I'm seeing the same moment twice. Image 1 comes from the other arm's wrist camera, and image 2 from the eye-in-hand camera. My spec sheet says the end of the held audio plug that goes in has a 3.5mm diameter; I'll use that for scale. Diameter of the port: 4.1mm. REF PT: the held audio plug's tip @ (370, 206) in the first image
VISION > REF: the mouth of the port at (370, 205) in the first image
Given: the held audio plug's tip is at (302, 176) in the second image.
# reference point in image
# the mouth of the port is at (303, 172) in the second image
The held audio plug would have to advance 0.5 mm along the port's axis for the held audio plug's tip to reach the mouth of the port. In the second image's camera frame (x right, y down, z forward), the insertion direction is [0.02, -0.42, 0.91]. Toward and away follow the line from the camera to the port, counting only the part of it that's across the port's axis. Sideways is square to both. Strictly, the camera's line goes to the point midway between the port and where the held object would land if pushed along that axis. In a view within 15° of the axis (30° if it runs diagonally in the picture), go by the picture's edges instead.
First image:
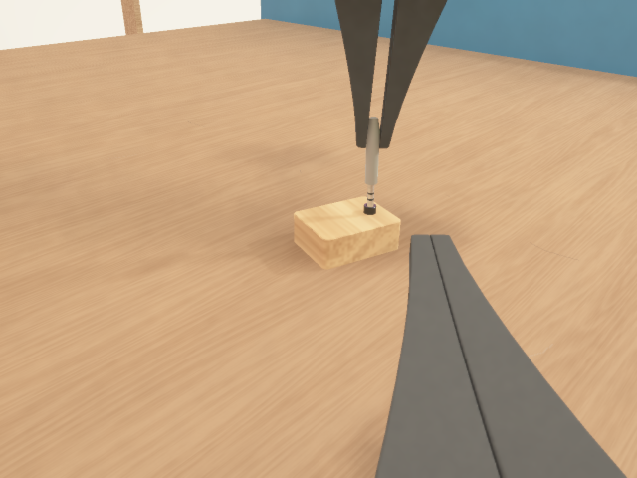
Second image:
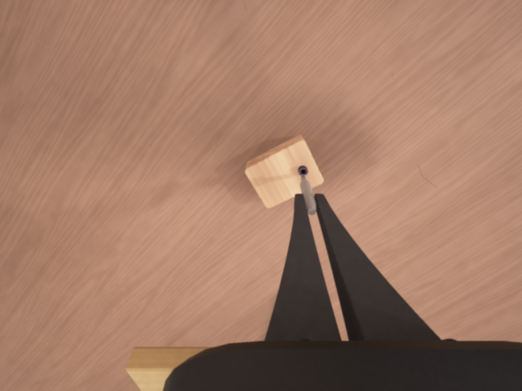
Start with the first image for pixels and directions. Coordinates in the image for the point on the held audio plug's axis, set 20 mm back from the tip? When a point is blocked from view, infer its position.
(371, 171)
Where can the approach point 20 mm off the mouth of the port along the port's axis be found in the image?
(372, 170)
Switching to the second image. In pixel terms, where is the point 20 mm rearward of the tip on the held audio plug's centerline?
(305, 188)
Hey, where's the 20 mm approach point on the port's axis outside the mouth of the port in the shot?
(307, 182)
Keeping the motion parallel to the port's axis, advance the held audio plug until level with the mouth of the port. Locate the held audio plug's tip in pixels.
(302, 175)
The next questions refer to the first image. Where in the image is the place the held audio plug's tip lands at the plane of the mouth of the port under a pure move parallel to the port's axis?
(370, 207)
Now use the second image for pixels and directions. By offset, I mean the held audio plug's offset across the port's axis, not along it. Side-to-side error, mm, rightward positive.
-1.4 mm
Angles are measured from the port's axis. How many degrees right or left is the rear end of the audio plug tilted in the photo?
2° left.
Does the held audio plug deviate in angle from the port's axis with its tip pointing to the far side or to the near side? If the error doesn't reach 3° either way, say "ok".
ok
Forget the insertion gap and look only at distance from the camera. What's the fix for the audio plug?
Move it toward the camera.
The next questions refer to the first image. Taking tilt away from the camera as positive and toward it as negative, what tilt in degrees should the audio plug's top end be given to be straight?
+2°
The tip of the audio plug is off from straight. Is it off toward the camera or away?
away
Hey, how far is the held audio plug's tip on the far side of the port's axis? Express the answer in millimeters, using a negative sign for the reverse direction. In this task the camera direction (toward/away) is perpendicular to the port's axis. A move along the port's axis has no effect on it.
-2.9
